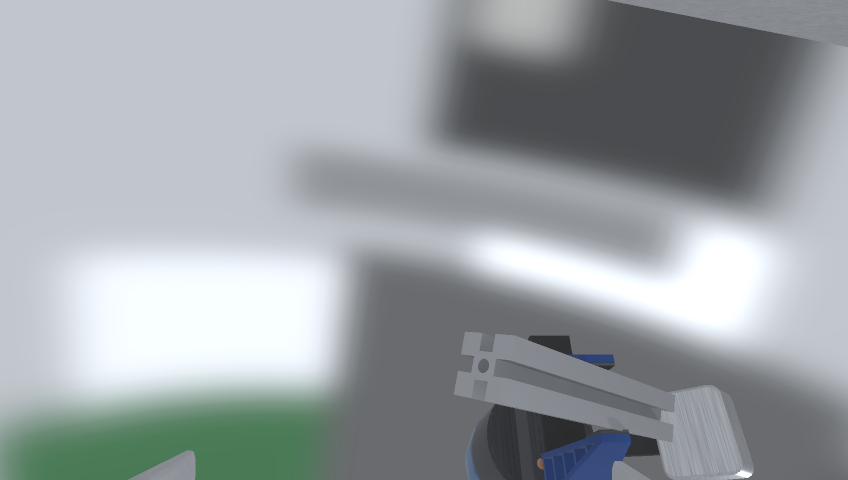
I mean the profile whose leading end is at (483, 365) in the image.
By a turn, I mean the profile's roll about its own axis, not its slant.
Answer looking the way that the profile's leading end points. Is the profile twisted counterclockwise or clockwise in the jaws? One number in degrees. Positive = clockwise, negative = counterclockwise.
-18
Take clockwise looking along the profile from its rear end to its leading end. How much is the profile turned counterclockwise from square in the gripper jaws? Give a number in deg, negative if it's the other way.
18
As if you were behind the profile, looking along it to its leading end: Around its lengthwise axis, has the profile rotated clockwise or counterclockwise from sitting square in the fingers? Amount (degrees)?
18° counterclockwise
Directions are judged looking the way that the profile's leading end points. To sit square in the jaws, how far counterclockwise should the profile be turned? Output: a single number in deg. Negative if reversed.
-18
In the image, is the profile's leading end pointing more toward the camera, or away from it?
toward
